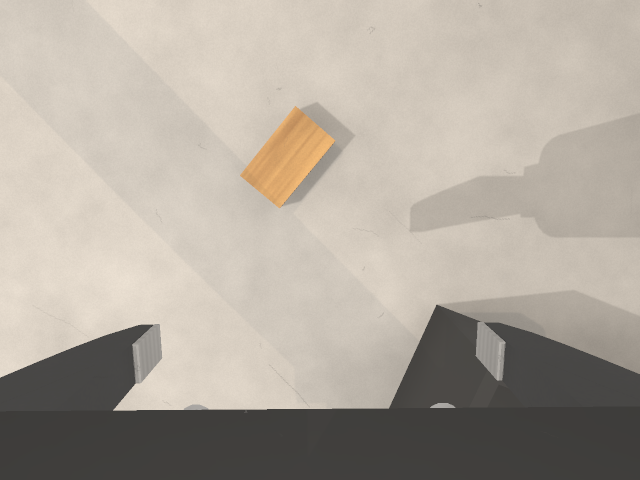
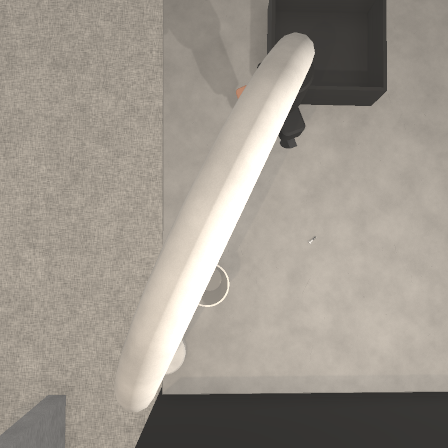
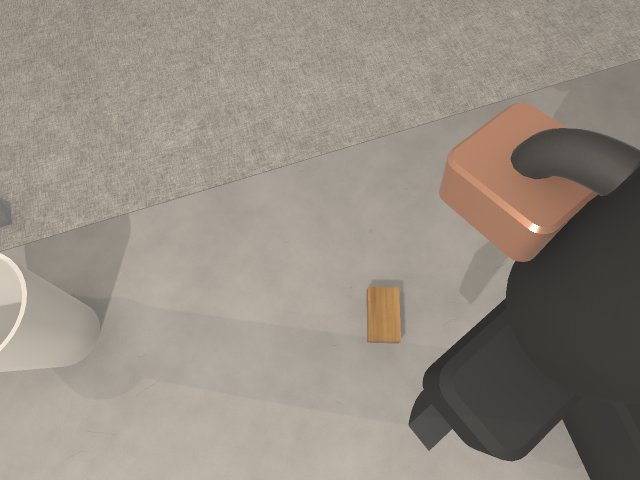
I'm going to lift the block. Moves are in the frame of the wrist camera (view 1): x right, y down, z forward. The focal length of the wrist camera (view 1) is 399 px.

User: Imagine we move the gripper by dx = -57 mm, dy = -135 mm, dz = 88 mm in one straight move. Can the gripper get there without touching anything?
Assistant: Yes.

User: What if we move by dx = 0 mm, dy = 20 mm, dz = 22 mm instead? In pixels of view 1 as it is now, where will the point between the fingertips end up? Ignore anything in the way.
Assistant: (319, 381)

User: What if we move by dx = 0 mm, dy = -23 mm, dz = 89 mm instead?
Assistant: (319, 252)
